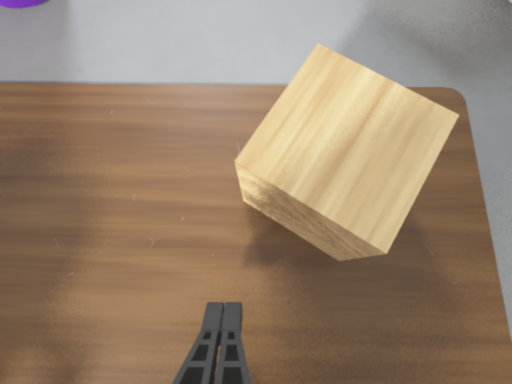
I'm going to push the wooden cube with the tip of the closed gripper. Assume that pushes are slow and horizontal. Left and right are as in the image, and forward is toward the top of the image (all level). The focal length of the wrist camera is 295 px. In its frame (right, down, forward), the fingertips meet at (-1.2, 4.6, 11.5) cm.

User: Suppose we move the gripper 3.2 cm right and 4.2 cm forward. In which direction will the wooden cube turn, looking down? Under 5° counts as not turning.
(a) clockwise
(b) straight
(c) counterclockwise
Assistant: b
